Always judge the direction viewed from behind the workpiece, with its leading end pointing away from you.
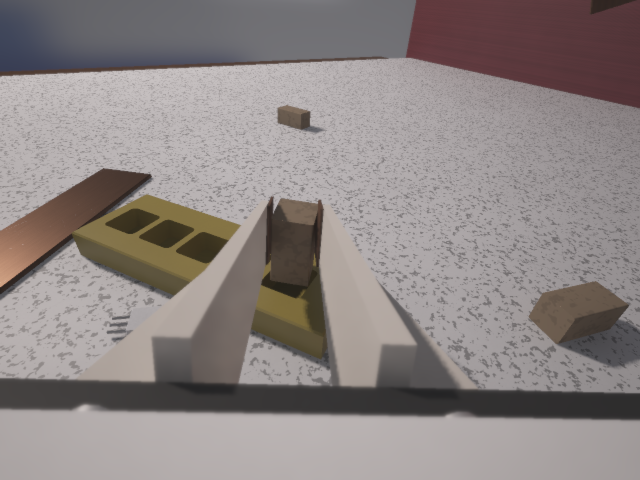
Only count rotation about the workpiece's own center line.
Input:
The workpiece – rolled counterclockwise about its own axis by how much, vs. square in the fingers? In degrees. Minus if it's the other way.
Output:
-10
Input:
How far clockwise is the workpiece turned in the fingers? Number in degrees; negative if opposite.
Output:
10
